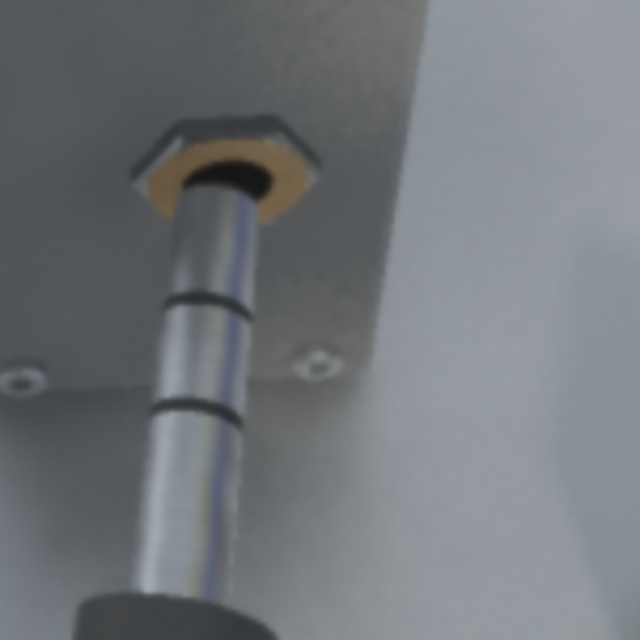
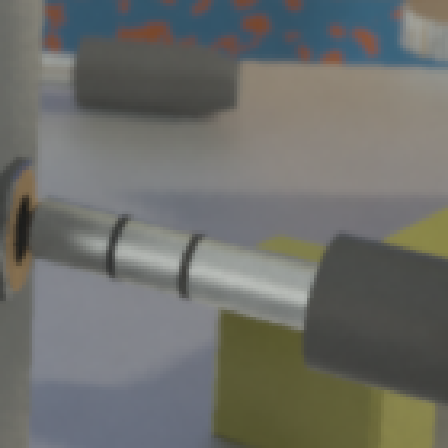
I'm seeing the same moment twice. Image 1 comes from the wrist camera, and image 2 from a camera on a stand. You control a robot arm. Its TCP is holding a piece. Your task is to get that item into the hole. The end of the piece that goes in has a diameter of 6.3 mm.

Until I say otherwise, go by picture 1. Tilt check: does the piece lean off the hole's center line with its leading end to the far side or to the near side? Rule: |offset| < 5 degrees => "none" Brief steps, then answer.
If it were straight, the piece would be seen about 59° from end-on
It's seen about 62° from end-on
Its back end leans 62 - 59 = 3° to the far side, so its leading end points to the near side
Final answer: none

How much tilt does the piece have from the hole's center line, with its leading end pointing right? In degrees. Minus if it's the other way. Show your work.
Leading end at x=218, y=196
20 mm back along its center line: x=192, y=468
If it were straight, that would be at x=251, y=462
The difference has a component of 59.6 px left
At about 14.9 px/mm, that's 59.6 / 14.9 = 4.0 mm
Its back end leans asin(4.0 / 20) = 12° that way, so its leading end points right
Final answer: 12

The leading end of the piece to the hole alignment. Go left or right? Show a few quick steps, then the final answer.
Leading end at x=218, y=196, hole at x=227, y=184
Gap along the axis ≈ 1.5 mm
Pushed straight in, it lands at x=215, y=178
Its miss has a component of 11.1 px left
Scale that way ≈ 13.19 px/mm
Offset = 11.1 / 13.19 = 0.8 mm
Final answer: right

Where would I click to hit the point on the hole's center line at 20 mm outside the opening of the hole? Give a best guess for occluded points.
x=261, y=445

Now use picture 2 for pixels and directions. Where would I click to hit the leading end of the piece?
x=34, y=224

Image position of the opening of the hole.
x=22, y=229

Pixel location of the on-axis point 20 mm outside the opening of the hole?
x=222, y=253

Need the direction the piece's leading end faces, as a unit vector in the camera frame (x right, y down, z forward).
[-0.86, -0.19, 0.47]

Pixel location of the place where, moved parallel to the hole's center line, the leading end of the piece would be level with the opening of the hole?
x=20, y=223

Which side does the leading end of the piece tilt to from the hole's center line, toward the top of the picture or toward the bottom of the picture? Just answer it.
up

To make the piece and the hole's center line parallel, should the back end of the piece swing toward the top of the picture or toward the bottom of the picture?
up
